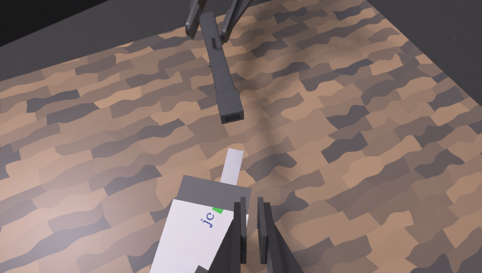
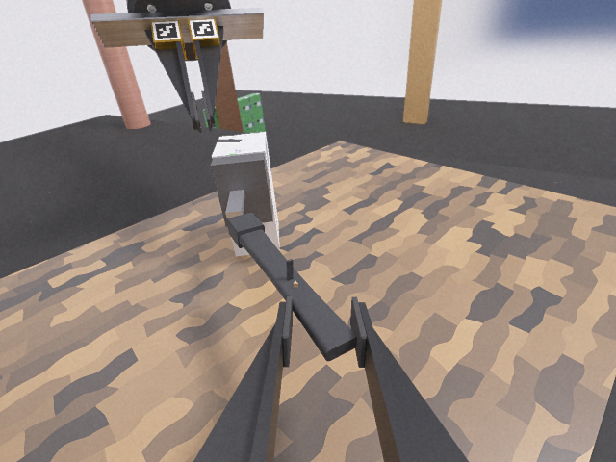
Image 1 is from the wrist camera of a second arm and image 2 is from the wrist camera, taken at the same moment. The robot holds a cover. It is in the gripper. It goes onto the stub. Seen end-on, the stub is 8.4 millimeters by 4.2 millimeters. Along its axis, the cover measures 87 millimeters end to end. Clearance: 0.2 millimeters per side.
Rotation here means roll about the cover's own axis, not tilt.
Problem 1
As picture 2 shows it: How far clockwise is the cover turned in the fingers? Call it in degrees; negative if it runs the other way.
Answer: 0
